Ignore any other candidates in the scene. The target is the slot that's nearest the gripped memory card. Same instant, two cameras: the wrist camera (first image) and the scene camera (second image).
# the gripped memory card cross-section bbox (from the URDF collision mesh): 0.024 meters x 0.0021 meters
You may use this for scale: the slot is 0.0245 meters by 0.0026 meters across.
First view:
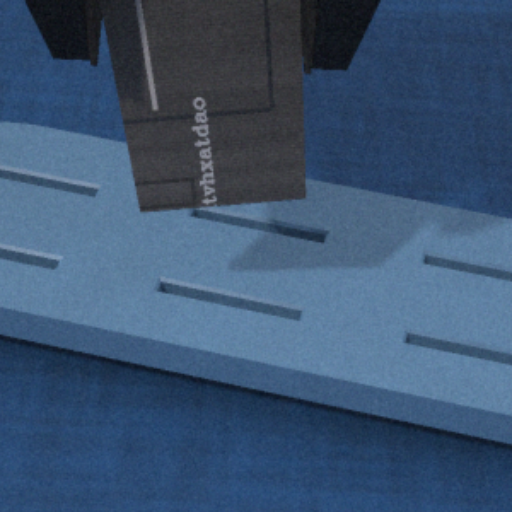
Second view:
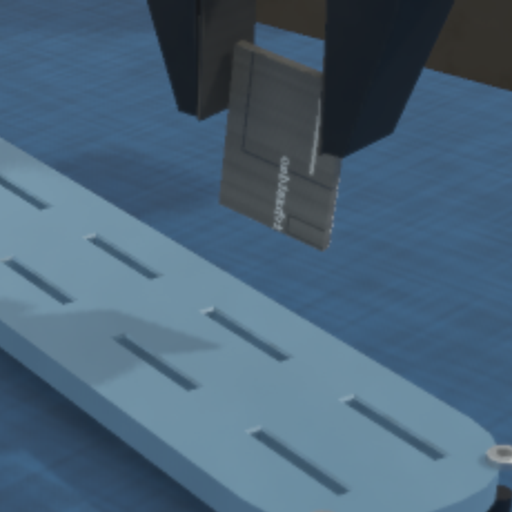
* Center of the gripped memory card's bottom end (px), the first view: [223, 202]
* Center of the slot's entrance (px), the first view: [229, 298]
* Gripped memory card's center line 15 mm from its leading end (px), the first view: [210, 92]
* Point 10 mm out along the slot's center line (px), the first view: [230, 246]
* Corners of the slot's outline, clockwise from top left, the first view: [161, 279], [302, 308], [299, 318], [156, 289]
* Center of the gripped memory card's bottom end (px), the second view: [272, 226]
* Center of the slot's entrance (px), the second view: [245, 333]
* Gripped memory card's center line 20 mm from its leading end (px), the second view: [285, 126]
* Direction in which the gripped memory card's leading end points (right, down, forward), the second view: [-0.01, 0.74, 0.68]
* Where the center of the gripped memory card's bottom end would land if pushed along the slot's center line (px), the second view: [266, 327]
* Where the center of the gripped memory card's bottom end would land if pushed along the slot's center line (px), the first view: [221, 317]
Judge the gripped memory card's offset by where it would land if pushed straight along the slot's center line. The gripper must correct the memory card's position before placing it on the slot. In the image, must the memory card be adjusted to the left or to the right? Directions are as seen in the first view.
To the right
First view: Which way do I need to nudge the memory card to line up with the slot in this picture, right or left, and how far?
Right, 1 mm
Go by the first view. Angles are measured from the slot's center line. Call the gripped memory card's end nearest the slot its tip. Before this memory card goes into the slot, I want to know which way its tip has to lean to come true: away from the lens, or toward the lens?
Away from the lens
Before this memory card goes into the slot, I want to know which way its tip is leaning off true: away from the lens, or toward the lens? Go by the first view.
Toward the lens
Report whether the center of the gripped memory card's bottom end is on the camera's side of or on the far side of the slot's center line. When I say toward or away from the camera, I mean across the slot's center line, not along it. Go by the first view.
Camera's side
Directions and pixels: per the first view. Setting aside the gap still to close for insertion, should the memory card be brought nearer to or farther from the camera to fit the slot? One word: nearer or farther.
farther
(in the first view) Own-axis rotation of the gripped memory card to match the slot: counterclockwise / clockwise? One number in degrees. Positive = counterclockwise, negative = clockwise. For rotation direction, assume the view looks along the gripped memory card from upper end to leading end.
-16
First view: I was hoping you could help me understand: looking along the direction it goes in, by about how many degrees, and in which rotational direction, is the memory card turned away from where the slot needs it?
16° counterclockwise
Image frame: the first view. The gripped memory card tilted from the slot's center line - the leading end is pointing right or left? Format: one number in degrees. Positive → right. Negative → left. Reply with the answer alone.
7
